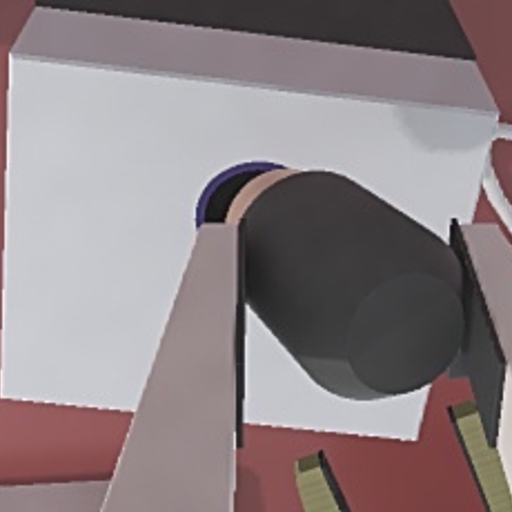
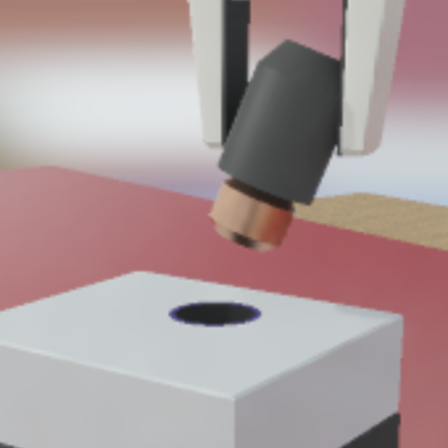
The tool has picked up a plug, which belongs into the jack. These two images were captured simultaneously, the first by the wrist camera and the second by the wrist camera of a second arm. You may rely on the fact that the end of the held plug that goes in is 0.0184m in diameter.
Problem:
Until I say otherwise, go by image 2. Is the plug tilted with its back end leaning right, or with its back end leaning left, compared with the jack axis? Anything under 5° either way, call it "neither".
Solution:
Right
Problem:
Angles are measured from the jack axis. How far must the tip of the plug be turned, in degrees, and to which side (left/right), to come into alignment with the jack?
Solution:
22 degrees, right
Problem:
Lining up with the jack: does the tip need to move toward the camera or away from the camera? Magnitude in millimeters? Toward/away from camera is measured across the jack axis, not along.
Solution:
Toward, 6.4 mm
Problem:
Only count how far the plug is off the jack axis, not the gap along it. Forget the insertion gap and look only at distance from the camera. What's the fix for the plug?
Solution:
Move it toward the camera.
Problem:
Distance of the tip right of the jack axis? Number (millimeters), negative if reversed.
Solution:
6.2
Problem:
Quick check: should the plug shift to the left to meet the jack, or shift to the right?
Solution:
It should shift to the left.
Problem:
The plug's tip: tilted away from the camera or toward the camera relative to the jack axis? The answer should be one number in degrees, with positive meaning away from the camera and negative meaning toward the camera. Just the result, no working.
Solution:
-1
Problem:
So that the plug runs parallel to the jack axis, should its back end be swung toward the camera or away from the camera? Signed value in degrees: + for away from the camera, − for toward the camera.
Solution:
-1
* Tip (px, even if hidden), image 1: (275, 221)
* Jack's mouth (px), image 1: (259, 218)
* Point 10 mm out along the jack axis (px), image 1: (259, 248)
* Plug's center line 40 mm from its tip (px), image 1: (386, 317)
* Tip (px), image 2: (241, 240)
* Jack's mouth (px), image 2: (215, 313)
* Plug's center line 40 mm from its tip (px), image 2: (308, 75)
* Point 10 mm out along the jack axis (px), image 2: (214, 271)
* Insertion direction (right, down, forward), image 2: [0.01, 0.94, 0.35]
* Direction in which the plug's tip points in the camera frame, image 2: [-0.37, 0.87, 0.32]
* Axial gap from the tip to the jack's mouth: 16.1 mm
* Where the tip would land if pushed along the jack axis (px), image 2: (241, 306)
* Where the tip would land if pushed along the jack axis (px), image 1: (274, 174)
